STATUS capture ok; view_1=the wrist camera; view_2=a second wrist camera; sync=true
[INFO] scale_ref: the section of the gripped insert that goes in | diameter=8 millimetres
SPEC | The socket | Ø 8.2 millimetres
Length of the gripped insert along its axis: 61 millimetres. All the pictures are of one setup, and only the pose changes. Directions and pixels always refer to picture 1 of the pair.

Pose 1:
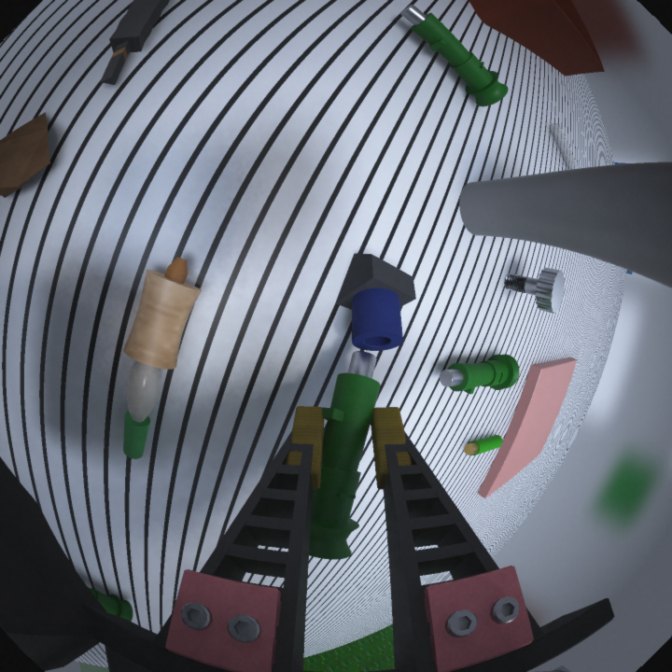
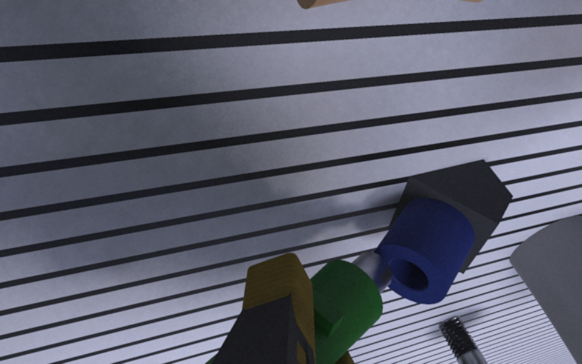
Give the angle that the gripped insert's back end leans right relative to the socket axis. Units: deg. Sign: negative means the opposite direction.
-13
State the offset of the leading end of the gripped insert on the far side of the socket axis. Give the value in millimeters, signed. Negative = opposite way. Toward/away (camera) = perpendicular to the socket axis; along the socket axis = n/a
4
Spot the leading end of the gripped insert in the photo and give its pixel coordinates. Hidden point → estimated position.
(364, 355)
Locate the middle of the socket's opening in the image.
(377, 342)

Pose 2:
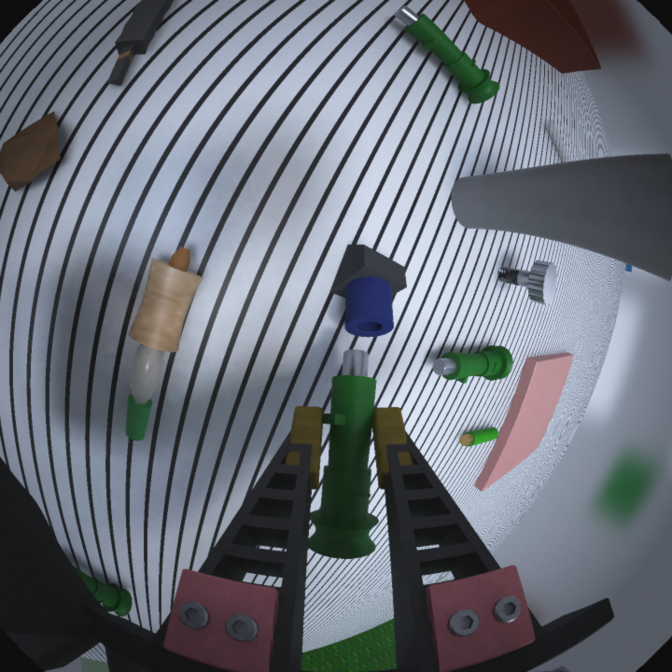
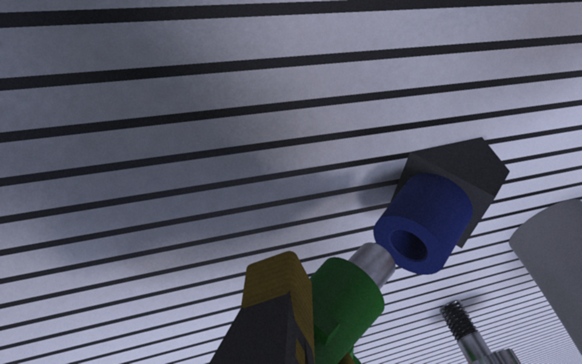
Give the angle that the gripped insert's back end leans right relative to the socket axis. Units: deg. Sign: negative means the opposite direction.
-4
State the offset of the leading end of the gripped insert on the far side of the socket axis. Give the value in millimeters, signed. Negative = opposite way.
0
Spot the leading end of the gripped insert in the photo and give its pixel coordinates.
(356, 352)
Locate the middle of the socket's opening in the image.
(369, 327)

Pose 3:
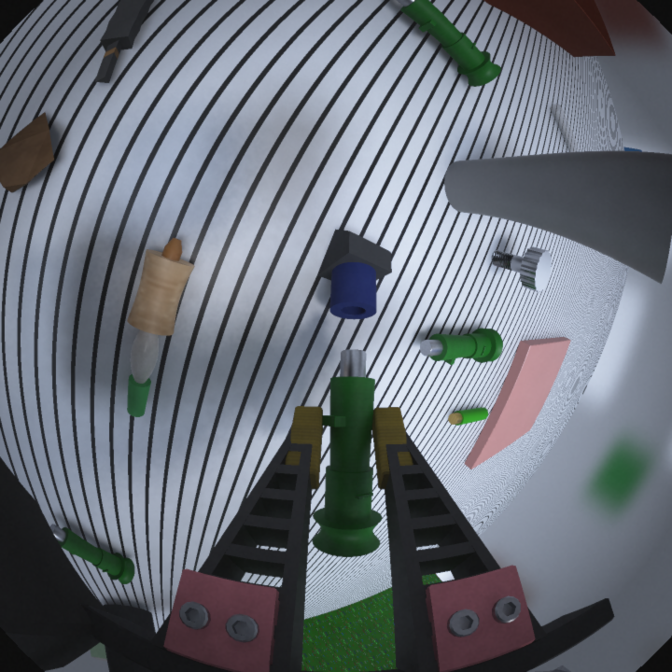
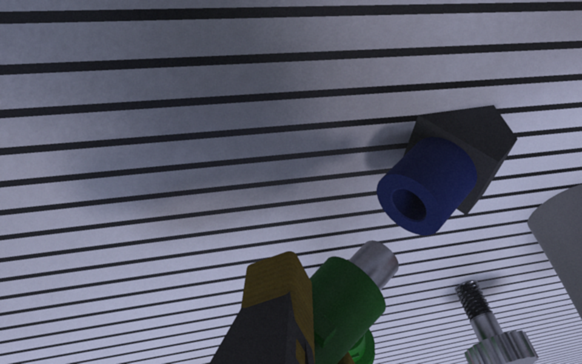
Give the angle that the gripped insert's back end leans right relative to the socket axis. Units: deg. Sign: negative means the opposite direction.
0
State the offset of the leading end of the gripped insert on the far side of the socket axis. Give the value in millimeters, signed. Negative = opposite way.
-4
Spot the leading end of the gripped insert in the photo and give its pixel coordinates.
(353, 352)
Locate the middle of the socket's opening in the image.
(353, 311)

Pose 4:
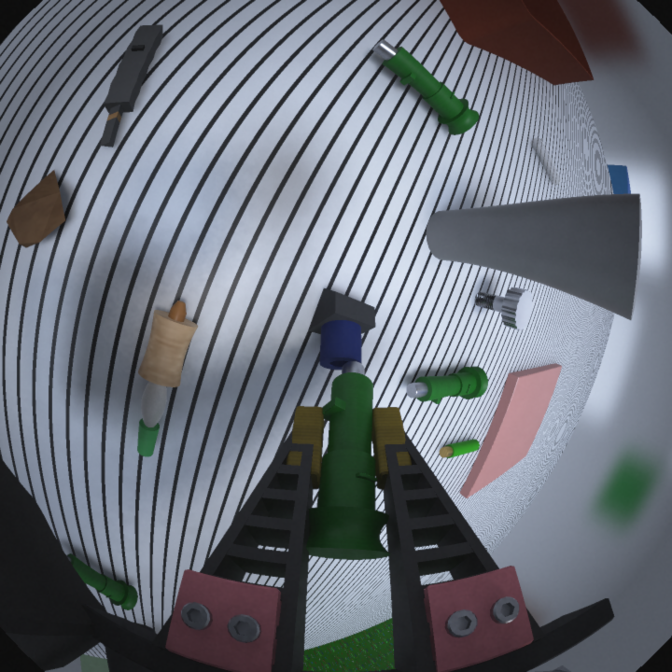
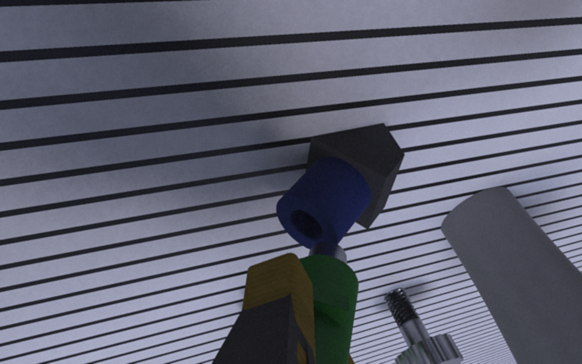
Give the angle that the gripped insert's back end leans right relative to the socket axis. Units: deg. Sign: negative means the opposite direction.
-2
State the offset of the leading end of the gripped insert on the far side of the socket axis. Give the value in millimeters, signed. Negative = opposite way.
-7
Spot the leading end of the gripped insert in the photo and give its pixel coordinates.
(353, 368)
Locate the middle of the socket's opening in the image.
(340, 364)

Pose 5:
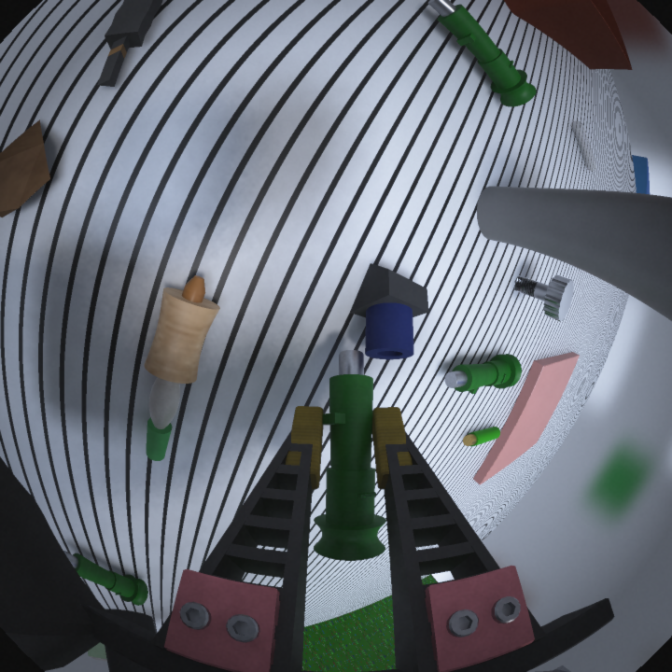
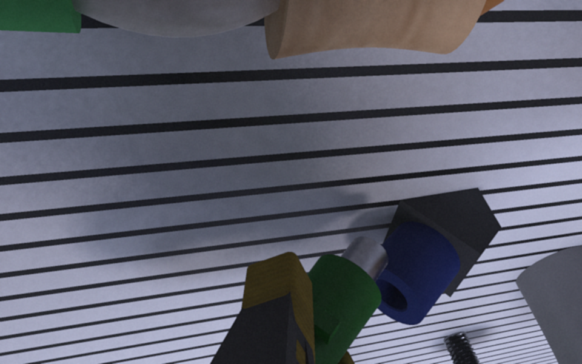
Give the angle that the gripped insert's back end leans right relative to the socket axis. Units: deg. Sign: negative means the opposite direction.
3
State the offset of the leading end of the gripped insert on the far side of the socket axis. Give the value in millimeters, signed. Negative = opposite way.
-2
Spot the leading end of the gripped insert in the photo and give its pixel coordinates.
(351, 353)
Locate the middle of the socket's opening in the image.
(389, 354)

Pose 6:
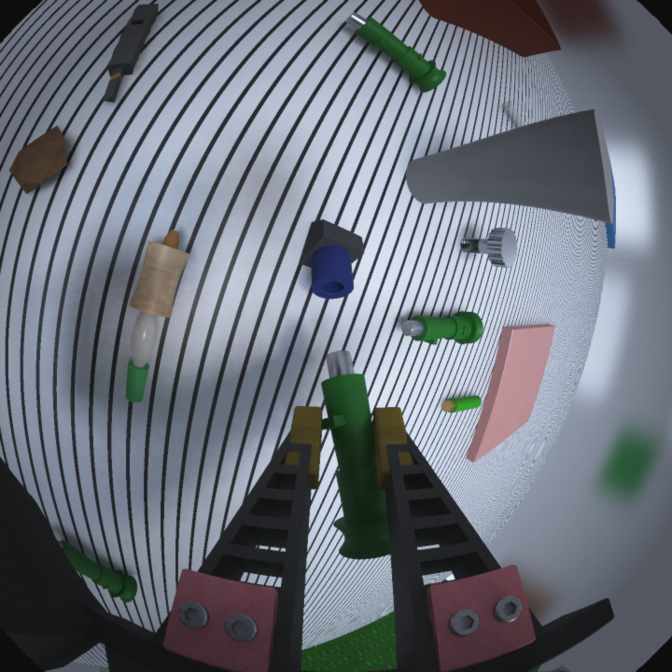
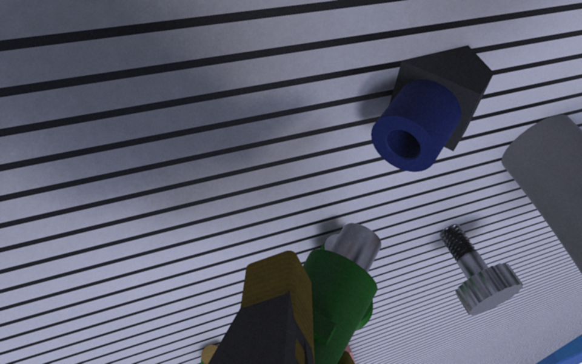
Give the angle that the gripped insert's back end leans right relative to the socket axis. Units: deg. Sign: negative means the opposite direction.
6
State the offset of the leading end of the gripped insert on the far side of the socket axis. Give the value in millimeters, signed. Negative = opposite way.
-5
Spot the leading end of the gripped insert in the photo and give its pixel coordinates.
(338, 354)
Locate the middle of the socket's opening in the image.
(332, 288)
